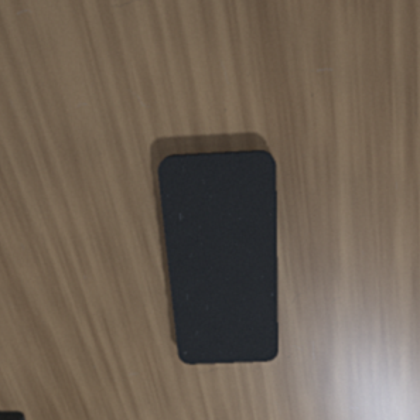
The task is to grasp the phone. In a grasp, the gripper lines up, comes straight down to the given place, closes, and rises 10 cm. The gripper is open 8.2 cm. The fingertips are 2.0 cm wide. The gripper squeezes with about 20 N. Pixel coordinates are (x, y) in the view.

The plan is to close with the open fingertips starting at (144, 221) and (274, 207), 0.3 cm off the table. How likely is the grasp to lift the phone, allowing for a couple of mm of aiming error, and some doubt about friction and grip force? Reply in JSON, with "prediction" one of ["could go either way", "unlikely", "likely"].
{"prediction": "could go either way"}
